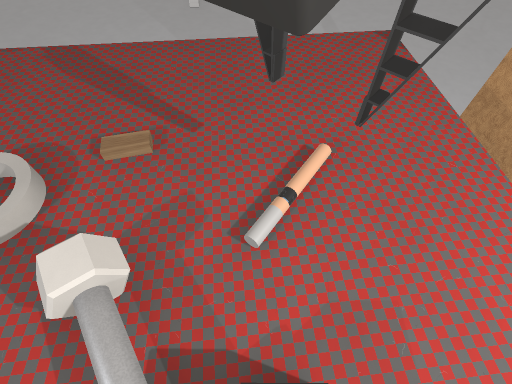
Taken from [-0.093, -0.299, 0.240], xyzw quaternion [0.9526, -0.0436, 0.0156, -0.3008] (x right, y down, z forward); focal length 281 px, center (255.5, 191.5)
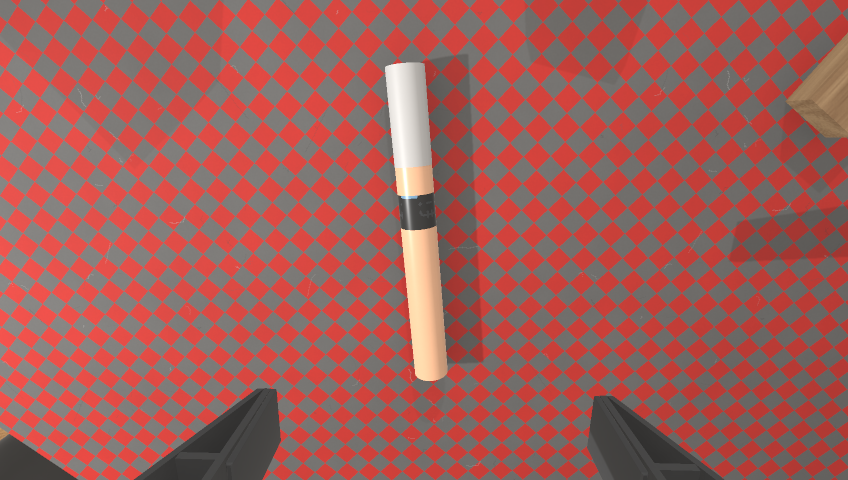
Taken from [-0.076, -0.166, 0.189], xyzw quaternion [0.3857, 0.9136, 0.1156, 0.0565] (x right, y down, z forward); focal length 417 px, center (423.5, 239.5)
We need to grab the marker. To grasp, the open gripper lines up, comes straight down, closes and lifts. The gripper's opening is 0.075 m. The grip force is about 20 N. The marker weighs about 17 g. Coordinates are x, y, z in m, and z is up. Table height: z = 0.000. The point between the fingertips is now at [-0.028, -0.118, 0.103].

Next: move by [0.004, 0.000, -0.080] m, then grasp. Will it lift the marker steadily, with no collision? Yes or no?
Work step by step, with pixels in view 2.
Open fingertips: [337, 297] and [511, 301]
Their height above the table: 0.023 m
Way in: clear.
Between the pads: nothing. They close 0.007 m short of it.
Answer: No
